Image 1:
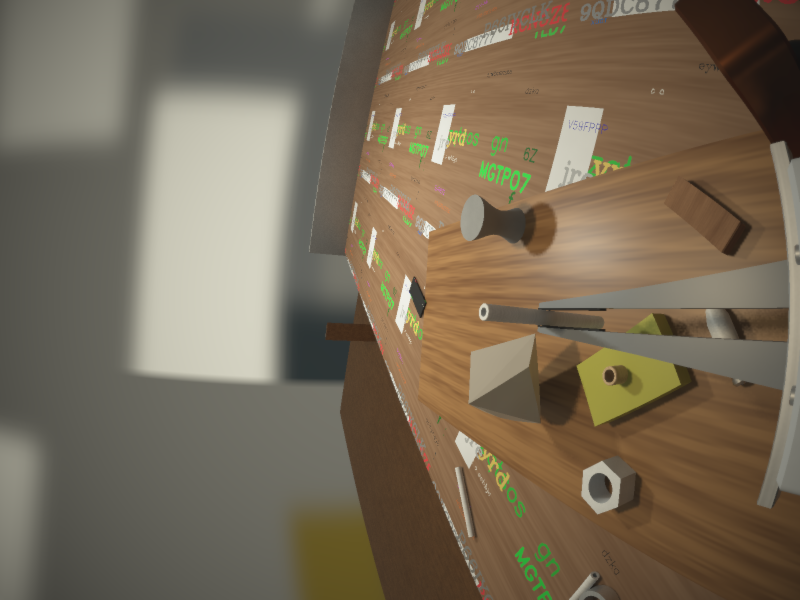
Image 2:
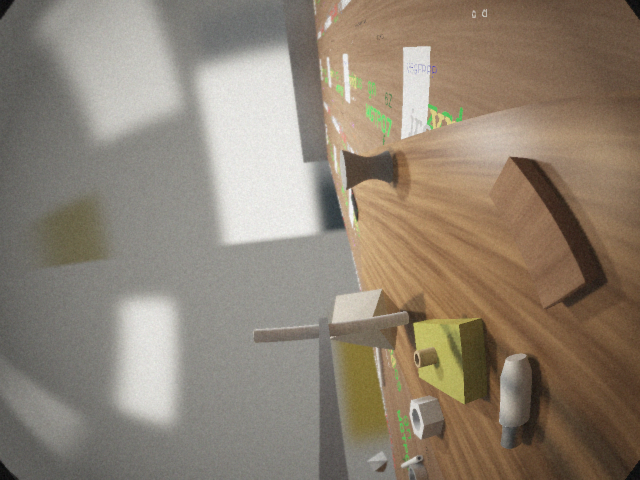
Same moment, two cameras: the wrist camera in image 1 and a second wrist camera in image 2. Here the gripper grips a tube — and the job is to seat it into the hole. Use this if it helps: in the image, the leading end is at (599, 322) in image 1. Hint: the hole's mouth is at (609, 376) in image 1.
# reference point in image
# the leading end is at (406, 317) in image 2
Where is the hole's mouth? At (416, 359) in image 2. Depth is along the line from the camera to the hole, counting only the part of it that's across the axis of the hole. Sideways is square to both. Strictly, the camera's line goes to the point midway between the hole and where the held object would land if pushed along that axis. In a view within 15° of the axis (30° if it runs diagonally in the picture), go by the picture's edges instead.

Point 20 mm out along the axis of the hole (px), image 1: (587, 378)
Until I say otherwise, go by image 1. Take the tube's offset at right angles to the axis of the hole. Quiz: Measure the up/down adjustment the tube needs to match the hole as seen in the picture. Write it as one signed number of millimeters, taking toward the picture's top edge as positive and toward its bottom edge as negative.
-31 mm
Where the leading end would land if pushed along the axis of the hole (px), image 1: (606, 323)
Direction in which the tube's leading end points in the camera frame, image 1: [0.92, 0.10, 0.38]
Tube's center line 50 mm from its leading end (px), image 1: (539, 317)
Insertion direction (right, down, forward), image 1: [0.94, 0.06, 0.33]
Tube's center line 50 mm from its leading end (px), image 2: (317, 331)
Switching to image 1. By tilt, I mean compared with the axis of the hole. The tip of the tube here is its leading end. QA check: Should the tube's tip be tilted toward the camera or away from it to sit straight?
The tip should be tilted 4° toward the camera.
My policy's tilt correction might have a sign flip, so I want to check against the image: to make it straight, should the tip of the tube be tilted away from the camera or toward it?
The tip should be tilted toward the camera.
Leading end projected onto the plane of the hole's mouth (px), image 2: (418, 315)
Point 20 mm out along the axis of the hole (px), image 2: (385, 366)
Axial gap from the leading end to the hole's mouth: 7 mm
